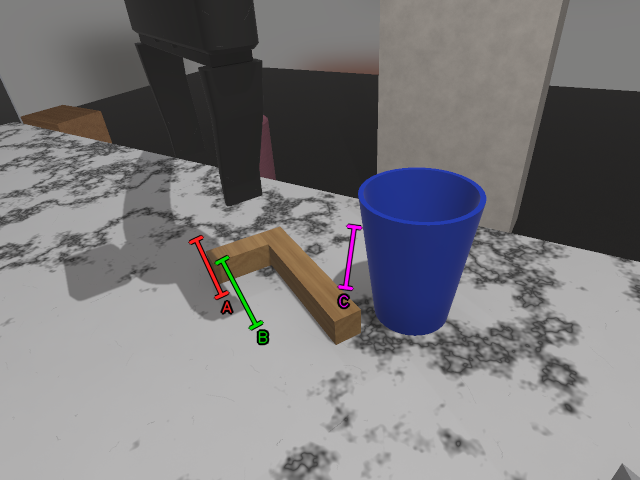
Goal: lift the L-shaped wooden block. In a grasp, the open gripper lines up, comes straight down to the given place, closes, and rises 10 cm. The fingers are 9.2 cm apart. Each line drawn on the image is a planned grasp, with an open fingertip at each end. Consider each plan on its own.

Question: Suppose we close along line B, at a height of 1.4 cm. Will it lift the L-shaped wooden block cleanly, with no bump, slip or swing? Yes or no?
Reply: No

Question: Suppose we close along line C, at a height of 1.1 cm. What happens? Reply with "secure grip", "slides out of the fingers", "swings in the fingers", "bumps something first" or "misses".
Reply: bumps something first

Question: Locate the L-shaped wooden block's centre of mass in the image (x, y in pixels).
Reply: (285, 271)
